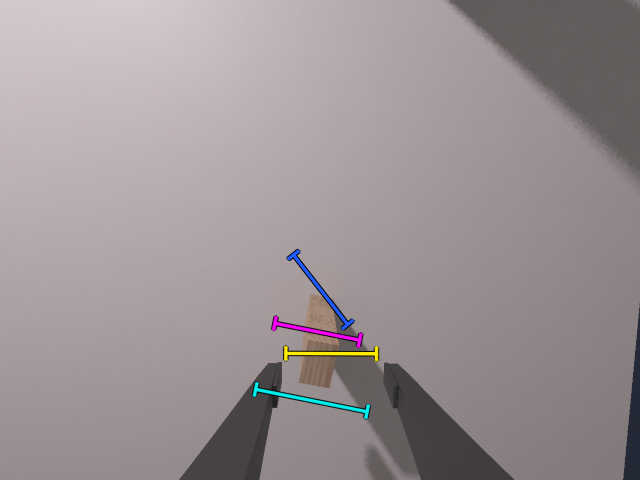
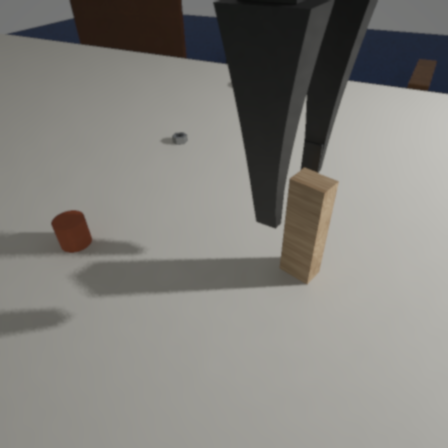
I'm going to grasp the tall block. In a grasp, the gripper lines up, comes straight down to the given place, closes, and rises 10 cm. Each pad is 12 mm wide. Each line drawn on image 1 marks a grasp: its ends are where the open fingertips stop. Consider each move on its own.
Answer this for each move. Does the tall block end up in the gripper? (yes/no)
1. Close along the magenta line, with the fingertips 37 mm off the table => yes
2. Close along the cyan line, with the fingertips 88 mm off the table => no
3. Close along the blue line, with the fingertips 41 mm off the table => no
